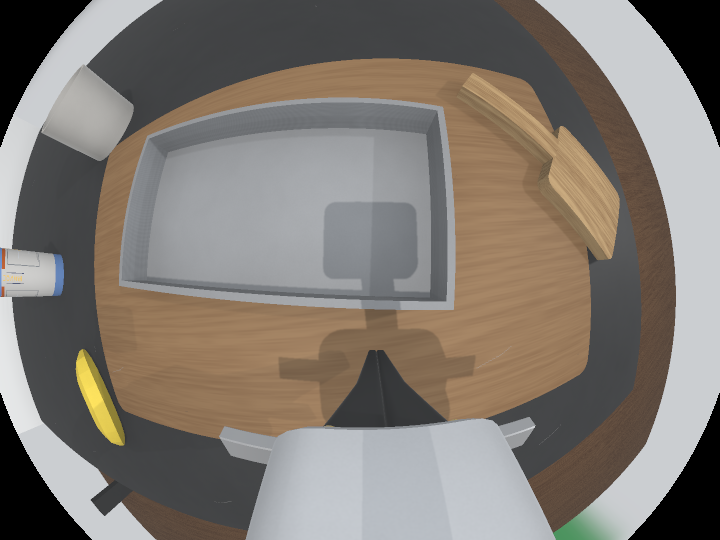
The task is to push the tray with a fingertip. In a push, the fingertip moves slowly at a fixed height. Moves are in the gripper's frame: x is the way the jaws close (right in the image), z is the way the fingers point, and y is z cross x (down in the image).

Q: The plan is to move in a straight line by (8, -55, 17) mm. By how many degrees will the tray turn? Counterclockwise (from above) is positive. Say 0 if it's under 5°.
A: 13
